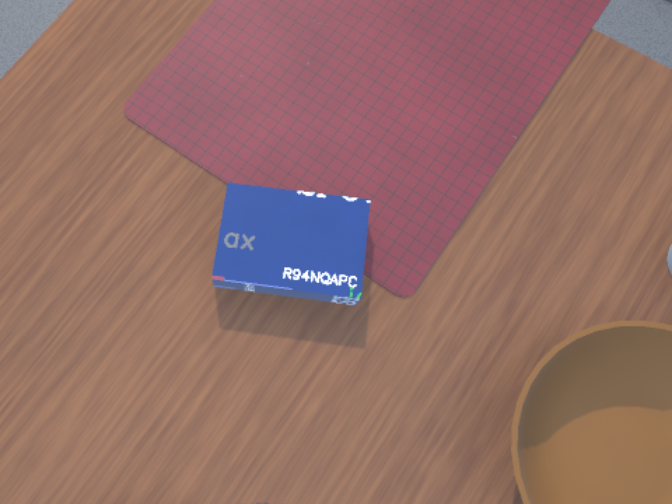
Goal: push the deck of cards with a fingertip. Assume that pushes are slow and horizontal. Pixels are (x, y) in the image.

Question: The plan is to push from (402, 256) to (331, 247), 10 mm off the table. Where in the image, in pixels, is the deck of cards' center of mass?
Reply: (291, 243)

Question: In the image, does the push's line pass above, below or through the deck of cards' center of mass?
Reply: Through it

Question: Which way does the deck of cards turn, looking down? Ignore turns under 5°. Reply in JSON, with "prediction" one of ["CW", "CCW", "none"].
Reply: {"prediction": "none"}
